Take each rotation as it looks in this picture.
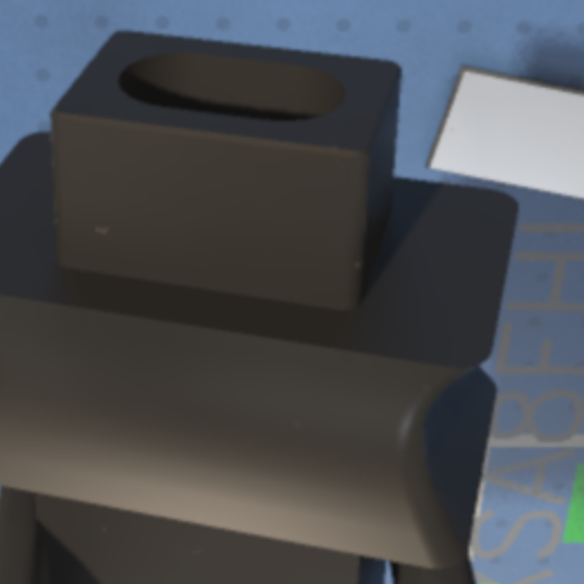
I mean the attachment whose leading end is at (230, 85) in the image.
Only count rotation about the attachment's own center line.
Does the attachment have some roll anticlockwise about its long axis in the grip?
No
